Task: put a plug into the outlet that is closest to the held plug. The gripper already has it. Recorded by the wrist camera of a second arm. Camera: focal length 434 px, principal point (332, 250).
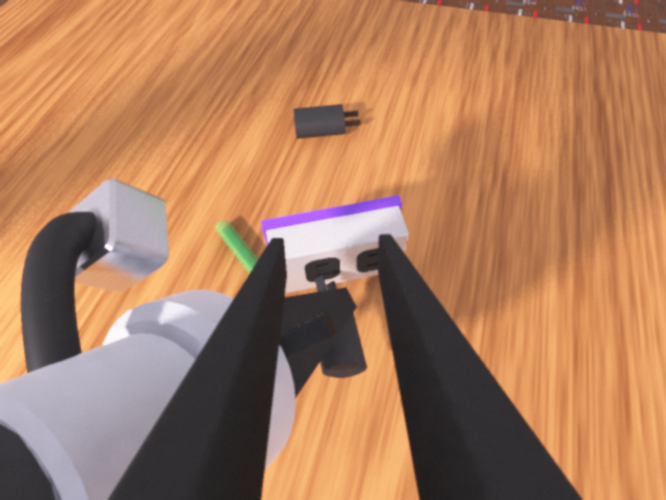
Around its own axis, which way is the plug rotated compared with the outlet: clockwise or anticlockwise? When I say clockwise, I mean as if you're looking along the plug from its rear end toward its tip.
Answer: Anticlockwise
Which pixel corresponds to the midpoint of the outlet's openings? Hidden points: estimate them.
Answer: (322, 270)
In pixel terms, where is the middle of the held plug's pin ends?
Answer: (324, 279)
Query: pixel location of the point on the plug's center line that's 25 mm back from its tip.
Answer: (332, 314)
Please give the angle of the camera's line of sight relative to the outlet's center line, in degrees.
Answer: 60°
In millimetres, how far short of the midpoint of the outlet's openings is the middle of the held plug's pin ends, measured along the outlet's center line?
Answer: 6.1 mm
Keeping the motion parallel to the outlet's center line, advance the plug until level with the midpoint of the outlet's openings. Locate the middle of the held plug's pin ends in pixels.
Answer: (323, 271)
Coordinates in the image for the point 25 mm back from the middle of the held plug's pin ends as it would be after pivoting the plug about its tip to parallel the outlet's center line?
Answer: (332, 314)
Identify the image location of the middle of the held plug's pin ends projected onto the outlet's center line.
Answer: (324, 278)
